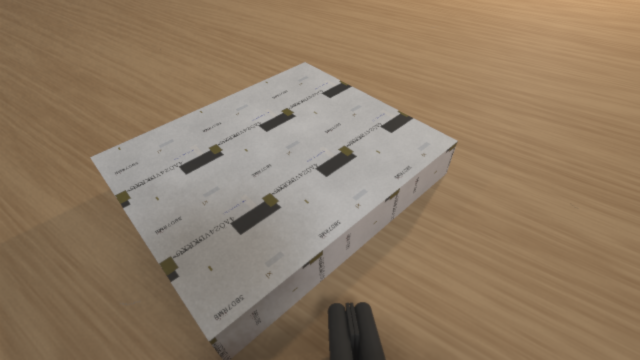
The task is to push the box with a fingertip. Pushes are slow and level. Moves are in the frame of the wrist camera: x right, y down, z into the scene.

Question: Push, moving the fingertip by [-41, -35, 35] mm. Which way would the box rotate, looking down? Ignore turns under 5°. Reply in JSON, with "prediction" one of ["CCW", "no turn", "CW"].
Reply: {"prediction": "CW"}

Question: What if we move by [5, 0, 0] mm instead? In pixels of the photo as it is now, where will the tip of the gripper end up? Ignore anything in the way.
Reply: [363, 321]

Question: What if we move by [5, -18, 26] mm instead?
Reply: [355, 261]

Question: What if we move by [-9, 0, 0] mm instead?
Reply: [328, 322]

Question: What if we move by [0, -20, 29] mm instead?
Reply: [344, 256]
